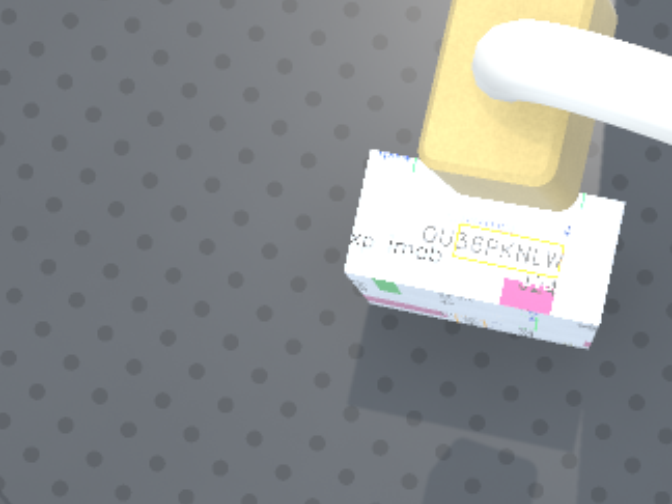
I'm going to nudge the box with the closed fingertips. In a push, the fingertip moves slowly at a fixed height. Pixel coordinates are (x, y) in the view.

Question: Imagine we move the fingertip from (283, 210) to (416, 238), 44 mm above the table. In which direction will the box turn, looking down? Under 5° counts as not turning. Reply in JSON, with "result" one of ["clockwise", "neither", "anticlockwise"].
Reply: {"result": "neither"}
